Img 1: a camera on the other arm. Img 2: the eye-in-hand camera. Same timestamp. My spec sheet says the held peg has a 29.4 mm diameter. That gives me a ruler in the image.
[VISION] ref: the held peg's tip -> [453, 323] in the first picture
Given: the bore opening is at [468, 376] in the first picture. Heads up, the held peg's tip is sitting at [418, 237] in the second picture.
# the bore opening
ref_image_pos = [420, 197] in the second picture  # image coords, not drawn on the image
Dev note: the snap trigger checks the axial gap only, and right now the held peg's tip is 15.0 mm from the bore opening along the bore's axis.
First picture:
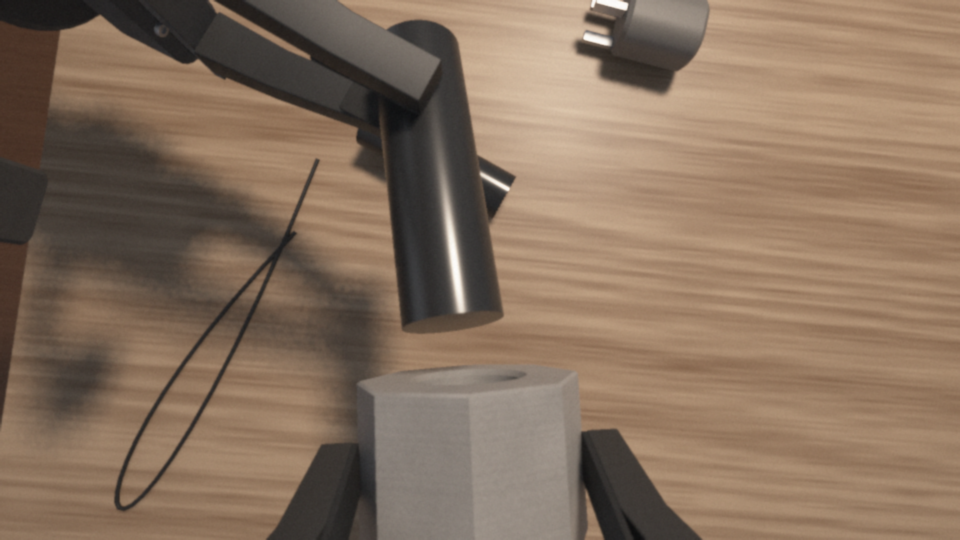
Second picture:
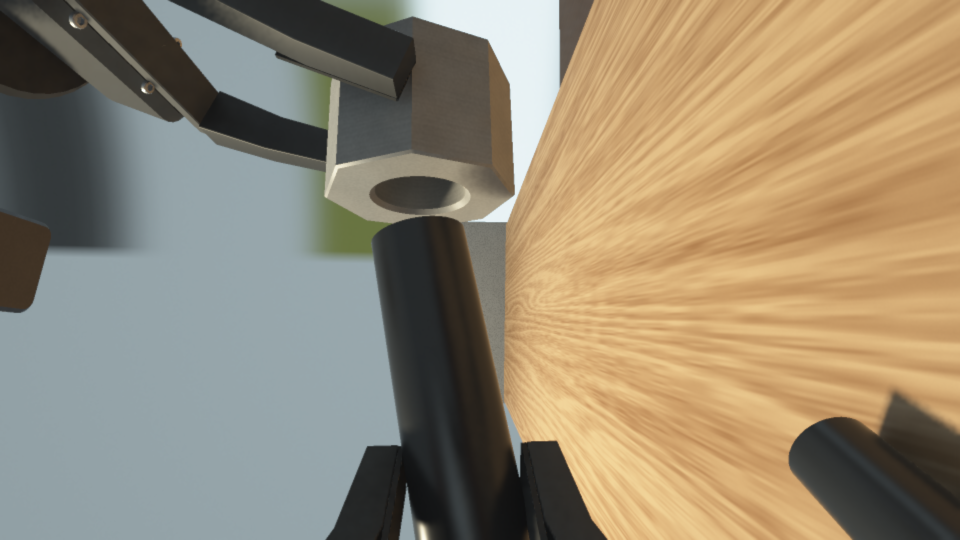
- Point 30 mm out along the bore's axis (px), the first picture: [463, 270]
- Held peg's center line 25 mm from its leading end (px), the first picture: [442, 241]
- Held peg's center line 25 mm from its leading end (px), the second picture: [432, 313]
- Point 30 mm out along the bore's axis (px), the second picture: [420, 286]
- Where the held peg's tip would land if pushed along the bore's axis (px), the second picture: [418, 193]
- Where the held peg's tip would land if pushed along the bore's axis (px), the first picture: [455, 376]
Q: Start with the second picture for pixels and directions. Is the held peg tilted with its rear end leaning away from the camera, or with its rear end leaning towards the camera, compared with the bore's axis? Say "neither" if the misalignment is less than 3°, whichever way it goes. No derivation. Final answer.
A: Towards
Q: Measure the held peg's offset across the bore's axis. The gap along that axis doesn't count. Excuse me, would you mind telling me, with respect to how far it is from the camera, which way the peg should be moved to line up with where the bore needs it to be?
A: Farther from the camera
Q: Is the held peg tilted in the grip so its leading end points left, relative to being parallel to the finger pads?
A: Yes
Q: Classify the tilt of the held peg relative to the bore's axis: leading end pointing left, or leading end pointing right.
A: Left
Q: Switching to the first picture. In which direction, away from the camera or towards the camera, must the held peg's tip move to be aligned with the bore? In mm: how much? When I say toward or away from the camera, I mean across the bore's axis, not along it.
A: 0.2 mm away
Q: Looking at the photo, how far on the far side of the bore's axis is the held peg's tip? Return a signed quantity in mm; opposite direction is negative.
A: -0.2
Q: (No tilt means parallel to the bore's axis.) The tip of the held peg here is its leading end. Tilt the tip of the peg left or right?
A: Left
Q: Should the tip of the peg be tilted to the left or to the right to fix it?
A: The tip should be tilted to the left.
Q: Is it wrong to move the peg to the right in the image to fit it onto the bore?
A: No
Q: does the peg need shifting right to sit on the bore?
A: yes
